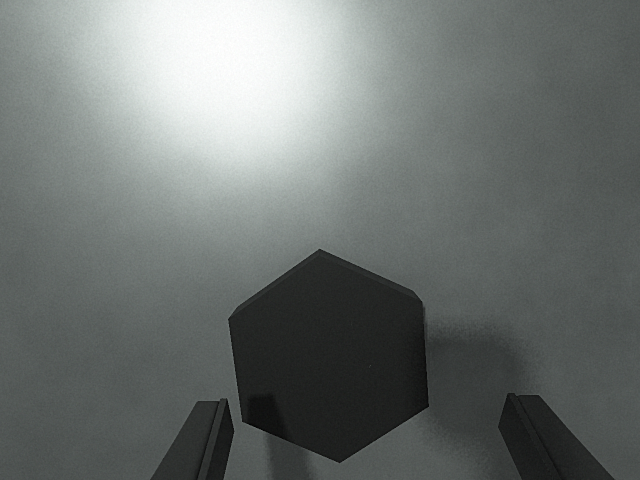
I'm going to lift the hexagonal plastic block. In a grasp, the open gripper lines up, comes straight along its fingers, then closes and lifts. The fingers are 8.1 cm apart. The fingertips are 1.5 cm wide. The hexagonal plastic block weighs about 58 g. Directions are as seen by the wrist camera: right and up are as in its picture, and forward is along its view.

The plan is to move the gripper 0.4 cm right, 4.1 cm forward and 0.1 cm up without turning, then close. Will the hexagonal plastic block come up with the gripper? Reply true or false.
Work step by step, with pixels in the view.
Open fingertips: [265, 364] and [462, 360]
Their height above the table: 0.2 cm
Way in: a finger hits the hexagonal plastic block at [259, 410].
Answer: false
